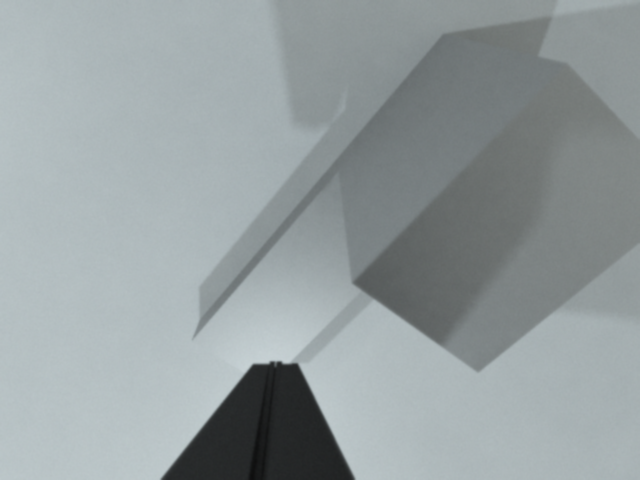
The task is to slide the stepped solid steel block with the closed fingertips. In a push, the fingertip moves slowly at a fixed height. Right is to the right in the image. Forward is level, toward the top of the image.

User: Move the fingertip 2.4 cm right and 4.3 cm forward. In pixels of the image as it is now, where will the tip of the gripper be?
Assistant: (399, 217)

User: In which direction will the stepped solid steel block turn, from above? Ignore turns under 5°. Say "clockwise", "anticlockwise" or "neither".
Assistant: clockwise

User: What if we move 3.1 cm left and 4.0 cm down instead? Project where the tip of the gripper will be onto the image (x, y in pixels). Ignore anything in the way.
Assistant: (186, 294)

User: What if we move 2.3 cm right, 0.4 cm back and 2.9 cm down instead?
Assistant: (367, 327)

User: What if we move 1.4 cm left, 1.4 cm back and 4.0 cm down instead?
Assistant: (245, 330)
